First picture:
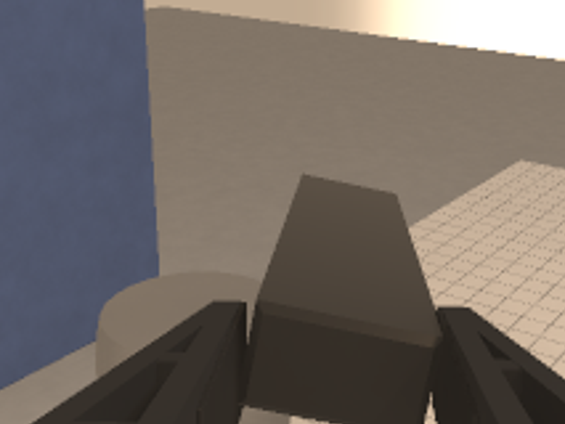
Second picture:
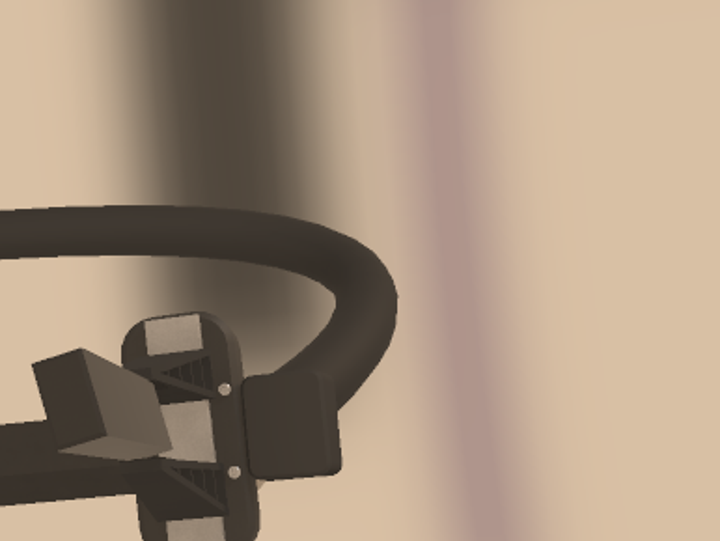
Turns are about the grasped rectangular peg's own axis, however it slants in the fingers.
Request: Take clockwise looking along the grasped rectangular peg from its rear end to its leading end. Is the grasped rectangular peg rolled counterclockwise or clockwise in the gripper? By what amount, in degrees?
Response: Clockwise, 10.6°

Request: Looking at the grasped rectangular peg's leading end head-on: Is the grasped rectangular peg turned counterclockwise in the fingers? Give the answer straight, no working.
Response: Yes

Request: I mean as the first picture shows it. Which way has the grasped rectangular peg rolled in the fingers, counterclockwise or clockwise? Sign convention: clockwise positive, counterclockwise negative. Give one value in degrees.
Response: 10.6

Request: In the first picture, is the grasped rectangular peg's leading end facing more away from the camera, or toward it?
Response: Away

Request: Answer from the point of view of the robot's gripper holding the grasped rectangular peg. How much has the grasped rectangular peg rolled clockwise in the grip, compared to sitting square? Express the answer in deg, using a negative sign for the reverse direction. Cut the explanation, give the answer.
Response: 10.6
